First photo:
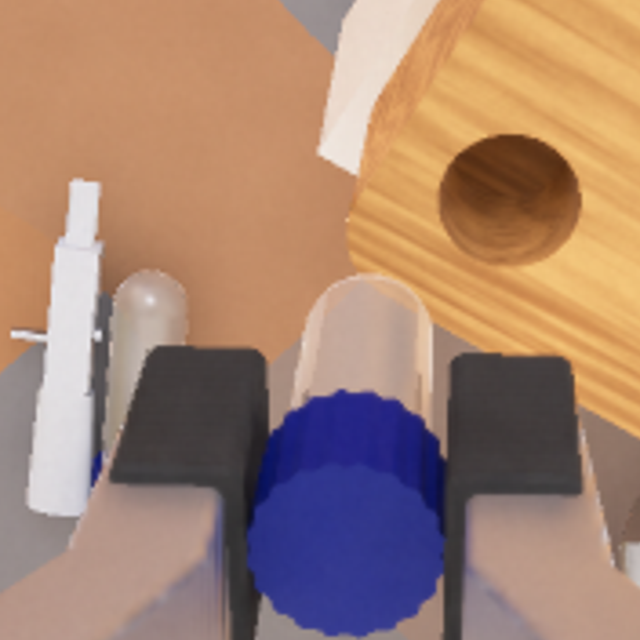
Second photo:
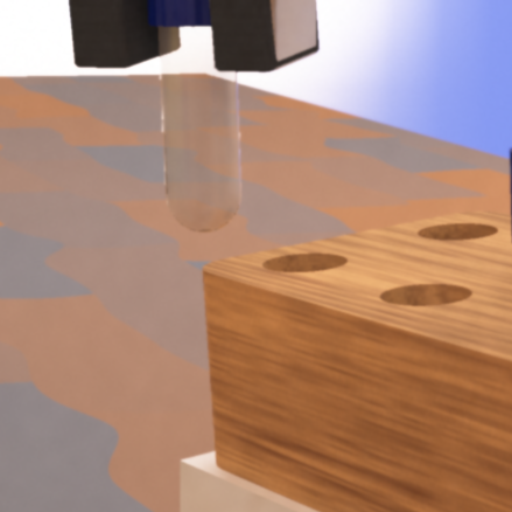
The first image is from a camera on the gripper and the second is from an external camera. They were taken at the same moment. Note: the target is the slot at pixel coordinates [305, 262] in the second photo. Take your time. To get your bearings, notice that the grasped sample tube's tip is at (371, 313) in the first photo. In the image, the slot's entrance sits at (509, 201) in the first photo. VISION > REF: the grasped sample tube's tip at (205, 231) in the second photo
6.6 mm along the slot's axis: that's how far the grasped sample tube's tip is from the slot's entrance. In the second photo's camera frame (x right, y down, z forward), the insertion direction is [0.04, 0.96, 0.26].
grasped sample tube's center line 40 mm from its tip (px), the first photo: (348, 521)
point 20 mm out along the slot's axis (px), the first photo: (510, 285)
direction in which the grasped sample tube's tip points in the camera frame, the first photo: [-0.04, -0.45, 0.89]
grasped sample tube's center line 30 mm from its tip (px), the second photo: (197, 38)
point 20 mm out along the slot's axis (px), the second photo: (298, 138)
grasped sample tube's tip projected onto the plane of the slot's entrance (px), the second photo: (208, 271)
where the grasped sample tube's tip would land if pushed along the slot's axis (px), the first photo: (376, 286)
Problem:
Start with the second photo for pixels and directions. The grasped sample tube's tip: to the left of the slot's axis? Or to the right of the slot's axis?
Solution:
left
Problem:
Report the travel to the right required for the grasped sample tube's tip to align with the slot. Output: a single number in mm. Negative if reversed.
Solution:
15.5
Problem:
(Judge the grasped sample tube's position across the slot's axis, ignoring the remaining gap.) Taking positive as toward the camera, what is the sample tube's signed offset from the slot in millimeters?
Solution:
+2.3 mm
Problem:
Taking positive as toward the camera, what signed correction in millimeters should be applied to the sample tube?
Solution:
-2.3 mm
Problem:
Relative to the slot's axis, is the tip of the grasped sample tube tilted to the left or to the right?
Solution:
left
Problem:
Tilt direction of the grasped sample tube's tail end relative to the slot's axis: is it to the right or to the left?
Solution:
right
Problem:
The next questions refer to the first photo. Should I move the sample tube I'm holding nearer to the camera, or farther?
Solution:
I should move it nearer.
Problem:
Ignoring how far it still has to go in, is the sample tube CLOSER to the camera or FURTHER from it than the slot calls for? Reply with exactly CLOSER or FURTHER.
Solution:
FURTHER
